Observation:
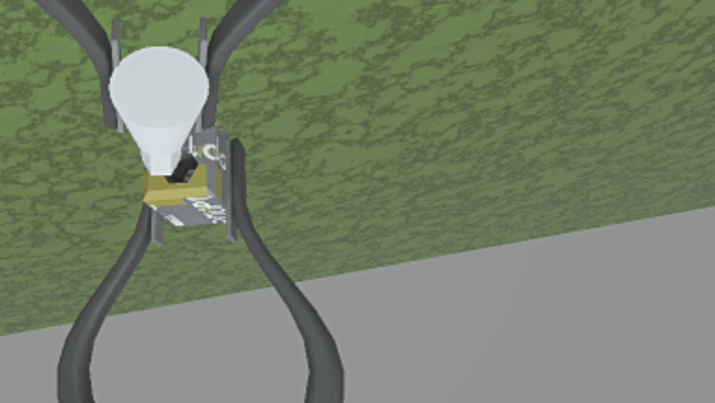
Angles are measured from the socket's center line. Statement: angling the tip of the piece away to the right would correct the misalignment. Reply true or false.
true

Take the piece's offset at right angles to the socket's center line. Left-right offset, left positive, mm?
3 mm

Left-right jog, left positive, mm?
-3 mm
